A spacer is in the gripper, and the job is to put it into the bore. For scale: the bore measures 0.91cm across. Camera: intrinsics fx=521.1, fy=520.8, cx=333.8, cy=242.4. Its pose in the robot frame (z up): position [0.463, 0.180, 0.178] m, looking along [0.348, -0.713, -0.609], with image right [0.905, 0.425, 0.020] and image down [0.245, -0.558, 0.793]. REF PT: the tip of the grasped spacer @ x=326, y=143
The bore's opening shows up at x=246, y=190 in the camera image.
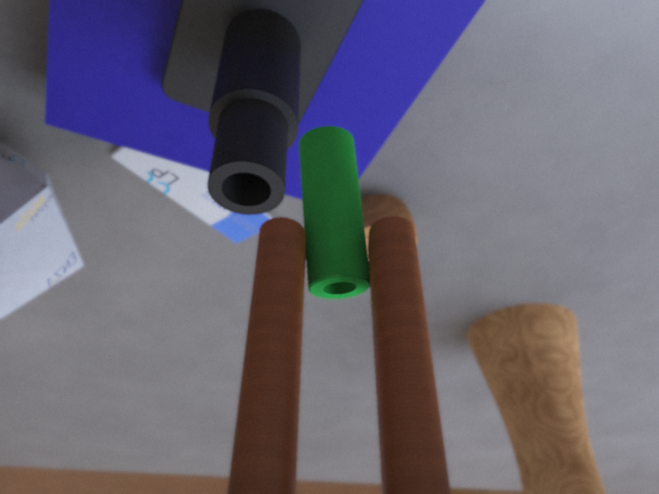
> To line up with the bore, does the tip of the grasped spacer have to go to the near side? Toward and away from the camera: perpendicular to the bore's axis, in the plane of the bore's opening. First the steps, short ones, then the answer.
Tip at x=326, y=143, bore at x=246, y=190
Gap along the axis ≈ 3.7 mm
Pushed straight in, it lands at x=326, y=128
Its miss has a component of 66.8 px to the near side
Scale that way ≈ 4.2 px/mm
Offset = 66.8 / 4.2 = 15.9 mm
=> no

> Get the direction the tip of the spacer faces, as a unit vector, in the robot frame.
[-0.14, 0.15, -0.98]

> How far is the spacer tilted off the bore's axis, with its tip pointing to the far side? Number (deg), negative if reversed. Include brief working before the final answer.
If it were straight, the spacer would be seen about 42° from end-on
It's seen about 53° from end-on
Its back end leans 53 - 42 = 11° to the far side, so its tip points to the near side
=> -11

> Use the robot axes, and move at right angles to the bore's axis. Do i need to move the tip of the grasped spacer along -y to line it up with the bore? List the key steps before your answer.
Move right ≈ -13.1 mm, along [0.95, 0.32, 0.00]
Move to the far side ≈ 15.9 mm, along [0.32, -0.95, 0.00]
y: -13.1 × 0.32 + 15.9 × -0.95 = -19.3 mm
=> yes

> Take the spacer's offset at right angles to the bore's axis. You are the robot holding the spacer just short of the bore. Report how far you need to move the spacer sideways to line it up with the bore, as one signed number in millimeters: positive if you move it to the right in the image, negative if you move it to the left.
-13.1 mm

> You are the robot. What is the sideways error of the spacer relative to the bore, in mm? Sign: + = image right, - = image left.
+13.1 mm

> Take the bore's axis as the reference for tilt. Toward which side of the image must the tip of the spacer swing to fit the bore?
Right

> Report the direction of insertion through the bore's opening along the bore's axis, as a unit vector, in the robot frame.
[0.00, 0.00, -1.00]

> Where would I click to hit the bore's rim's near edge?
x=246, y=172

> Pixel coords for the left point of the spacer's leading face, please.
x=298, y=143

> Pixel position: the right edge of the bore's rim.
x=271, y=191

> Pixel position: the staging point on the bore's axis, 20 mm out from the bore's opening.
x=236, y=280

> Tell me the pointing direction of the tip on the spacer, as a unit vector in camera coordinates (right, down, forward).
[-0.08, -0.89, 0.44]

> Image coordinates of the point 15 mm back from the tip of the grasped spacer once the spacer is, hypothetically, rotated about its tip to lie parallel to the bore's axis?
x=327, y=215
